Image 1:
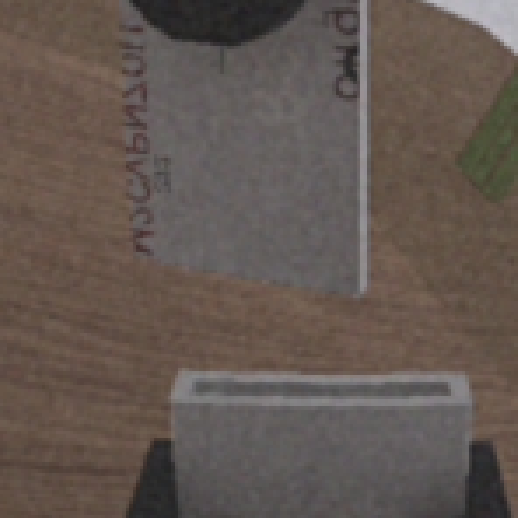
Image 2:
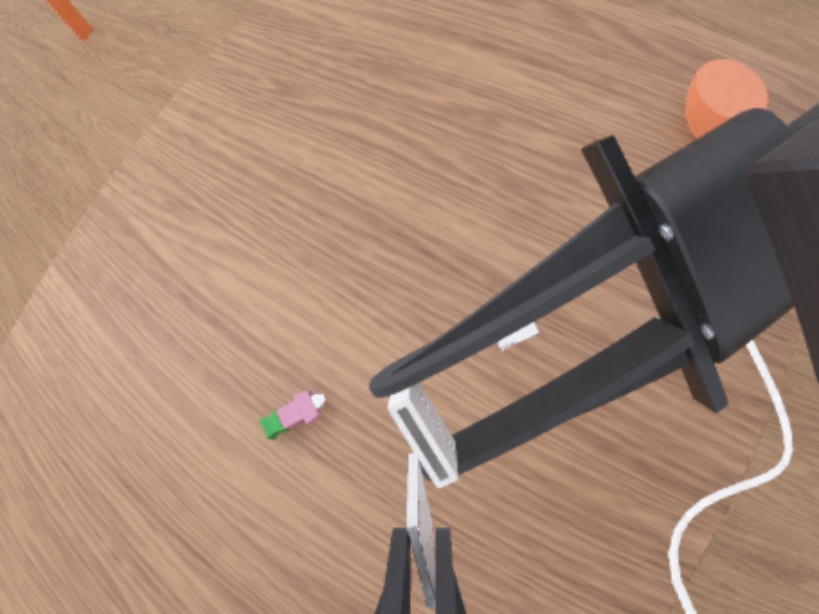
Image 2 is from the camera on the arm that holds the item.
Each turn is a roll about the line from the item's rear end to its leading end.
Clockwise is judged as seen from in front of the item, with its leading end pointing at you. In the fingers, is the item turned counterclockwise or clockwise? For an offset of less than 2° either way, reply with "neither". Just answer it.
clockwise
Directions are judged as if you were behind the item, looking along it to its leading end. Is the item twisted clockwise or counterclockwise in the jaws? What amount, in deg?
9.2° counterclockwise
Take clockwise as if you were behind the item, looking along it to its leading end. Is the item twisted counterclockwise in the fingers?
yes
